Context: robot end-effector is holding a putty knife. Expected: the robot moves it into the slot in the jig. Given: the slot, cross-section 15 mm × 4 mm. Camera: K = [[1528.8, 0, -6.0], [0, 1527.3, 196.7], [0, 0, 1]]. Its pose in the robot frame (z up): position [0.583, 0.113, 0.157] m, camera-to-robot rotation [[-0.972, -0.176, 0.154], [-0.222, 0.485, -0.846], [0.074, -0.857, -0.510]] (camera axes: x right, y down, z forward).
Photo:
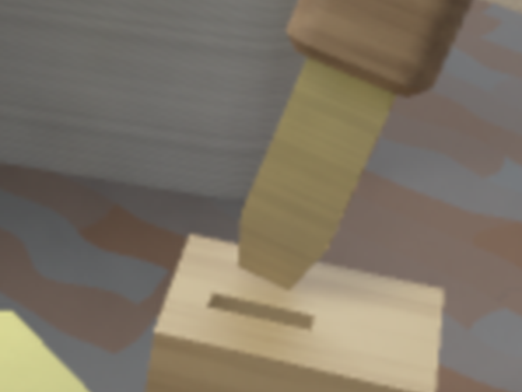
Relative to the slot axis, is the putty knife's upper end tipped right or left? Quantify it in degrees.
11° right
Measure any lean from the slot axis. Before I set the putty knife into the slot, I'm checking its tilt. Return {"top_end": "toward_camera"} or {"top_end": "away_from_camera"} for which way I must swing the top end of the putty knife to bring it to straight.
{"top_end": "toward_camera"}
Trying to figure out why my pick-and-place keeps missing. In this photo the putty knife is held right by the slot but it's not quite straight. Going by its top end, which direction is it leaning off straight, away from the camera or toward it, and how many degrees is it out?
Away from the camera, 13°
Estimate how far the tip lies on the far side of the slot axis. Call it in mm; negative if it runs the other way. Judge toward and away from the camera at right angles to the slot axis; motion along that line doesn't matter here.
7.4
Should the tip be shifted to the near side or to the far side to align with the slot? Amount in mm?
7.4 mm to the near side
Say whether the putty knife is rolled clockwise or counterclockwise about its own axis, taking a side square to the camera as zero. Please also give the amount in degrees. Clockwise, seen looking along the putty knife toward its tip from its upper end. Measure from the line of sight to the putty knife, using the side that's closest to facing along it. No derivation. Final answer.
6° clockwise
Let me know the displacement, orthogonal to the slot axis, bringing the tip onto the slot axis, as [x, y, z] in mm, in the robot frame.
[-0.3, 7.4, 0.0]
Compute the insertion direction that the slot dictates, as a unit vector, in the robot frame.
[0.00, 0.00, -1.00]
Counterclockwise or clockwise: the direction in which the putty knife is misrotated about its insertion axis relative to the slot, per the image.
clockwise
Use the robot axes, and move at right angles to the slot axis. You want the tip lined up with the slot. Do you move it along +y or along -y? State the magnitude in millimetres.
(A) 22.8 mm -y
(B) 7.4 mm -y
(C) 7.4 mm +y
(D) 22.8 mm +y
C
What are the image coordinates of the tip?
[264, 277]
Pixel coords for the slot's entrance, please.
[261, 311]
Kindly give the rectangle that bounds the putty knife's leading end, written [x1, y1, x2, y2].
[237, 264, 291, 291]
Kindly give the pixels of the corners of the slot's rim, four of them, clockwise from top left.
[212, 292], [314, 315], [311, 330], [207, 307]
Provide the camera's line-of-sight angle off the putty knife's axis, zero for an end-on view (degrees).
71
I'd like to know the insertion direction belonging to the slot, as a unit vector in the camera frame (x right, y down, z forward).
[-0.07, 0.86, 0.51]
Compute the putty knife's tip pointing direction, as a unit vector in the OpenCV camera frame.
[-0.32, 0.89, 0.34]
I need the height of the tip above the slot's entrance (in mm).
1.1
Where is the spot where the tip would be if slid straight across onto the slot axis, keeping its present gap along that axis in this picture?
[262, 305]
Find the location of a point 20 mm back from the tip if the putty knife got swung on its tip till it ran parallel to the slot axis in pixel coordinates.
[287, 160]
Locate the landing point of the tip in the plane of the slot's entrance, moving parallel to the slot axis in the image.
[263, 283]
